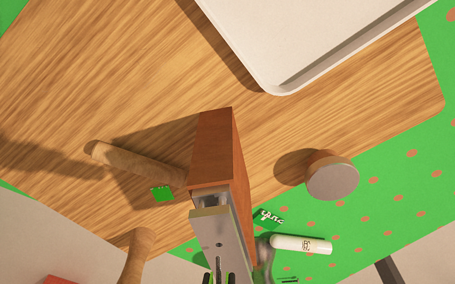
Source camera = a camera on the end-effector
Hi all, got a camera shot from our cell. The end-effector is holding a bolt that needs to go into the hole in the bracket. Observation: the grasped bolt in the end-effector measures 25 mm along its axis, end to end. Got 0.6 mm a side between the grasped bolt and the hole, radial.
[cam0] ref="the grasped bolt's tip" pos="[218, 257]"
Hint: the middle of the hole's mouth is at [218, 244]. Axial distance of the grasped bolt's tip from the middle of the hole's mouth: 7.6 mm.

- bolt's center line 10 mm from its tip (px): [218, 273]
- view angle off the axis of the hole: 56 deg
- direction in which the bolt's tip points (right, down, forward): [-0.05, -0.53, 0.85]
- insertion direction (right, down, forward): [0.00, -0.57, 0.82]
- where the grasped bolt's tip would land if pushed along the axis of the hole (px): [218, 245]
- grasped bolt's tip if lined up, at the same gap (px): [218, 256]
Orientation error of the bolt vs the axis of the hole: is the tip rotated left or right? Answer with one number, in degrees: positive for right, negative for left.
-3
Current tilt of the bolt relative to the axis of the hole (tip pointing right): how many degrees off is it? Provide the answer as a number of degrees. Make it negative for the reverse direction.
-3
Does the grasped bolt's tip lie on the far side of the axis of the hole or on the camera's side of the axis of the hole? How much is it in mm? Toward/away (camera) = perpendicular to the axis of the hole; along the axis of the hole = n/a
far side, 0.2 mm
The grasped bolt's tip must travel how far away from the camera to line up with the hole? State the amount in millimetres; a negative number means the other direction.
-0.2
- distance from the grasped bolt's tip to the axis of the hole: 0.3 mm
